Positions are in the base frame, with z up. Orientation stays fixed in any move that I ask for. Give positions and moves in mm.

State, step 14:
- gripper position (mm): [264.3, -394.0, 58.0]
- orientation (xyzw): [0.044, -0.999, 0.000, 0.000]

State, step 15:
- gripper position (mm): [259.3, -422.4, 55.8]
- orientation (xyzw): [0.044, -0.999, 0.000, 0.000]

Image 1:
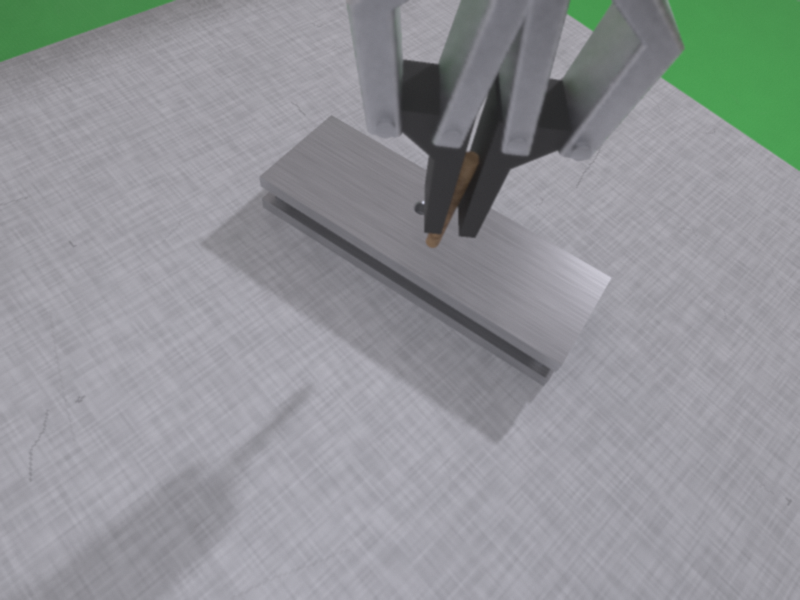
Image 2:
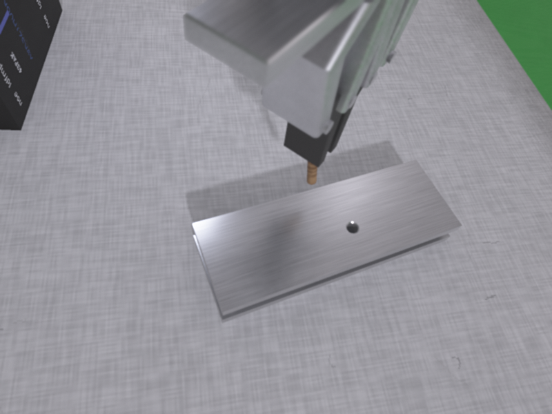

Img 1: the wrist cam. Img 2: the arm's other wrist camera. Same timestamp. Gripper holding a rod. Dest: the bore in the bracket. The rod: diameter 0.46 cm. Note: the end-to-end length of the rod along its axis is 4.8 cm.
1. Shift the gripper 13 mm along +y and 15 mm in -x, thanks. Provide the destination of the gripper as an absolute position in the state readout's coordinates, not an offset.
[244.3, -409.4, 55.8]
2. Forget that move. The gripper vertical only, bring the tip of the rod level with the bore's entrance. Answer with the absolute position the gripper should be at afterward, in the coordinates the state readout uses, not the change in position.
[259.3, -422.4, 40.1]
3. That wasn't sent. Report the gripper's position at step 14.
[264.3, -394.0, 58.0]
